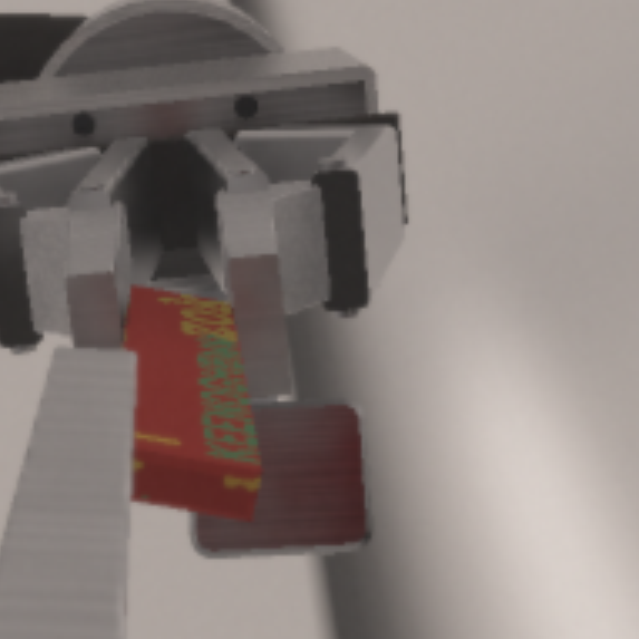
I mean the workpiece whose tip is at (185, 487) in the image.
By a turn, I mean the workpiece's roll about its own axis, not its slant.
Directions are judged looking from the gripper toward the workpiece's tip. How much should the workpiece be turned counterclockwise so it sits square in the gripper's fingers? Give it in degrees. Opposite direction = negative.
-17
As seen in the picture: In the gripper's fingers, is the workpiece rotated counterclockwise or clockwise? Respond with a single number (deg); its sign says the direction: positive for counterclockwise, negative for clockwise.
-17
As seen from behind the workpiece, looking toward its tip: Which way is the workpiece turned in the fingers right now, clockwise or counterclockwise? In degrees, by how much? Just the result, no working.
Counterclockwise, 17°
